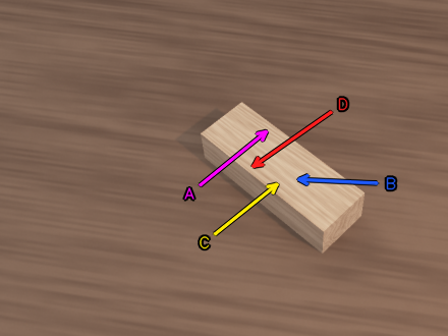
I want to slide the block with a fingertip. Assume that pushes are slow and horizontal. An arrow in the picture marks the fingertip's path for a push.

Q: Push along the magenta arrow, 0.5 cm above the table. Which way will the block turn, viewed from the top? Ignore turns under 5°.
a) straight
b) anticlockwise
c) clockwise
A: c
